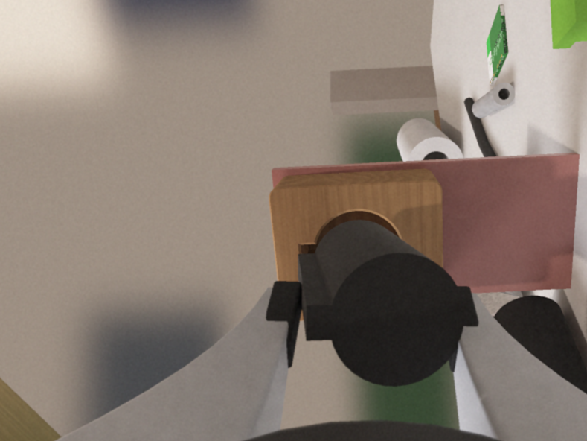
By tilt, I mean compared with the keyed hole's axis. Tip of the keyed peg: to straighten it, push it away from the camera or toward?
Toward
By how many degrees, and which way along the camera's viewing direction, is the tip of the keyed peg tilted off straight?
8° away from the camera
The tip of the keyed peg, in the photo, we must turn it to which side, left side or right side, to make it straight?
right
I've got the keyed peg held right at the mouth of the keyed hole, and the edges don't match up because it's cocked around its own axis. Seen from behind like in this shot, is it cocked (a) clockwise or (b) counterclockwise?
a
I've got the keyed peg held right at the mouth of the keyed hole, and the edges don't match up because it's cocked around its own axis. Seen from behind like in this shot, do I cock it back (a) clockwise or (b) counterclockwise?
b
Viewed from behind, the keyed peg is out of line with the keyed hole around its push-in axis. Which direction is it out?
Clockwise
